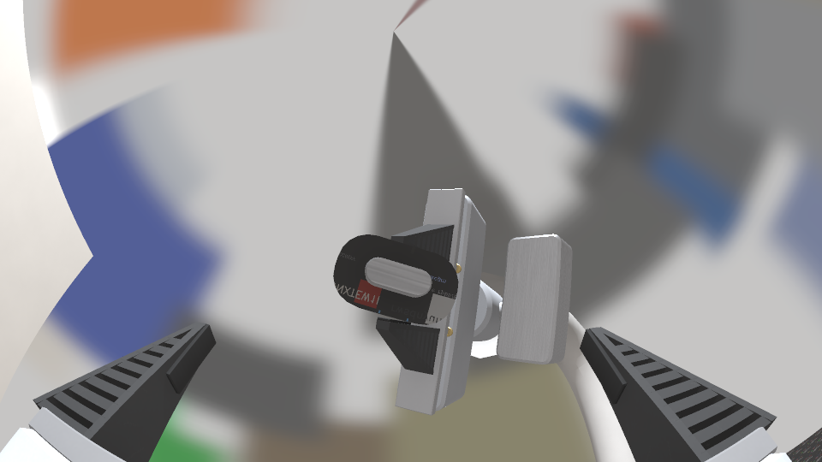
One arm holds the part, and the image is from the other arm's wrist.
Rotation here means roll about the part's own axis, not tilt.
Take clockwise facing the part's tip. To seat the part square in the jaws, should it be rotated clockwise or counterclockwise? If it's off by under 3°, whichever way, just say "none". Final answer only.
Counterclockwise
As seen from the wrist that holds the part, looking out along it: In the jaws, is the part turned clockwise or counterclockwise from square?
Counterclockwise
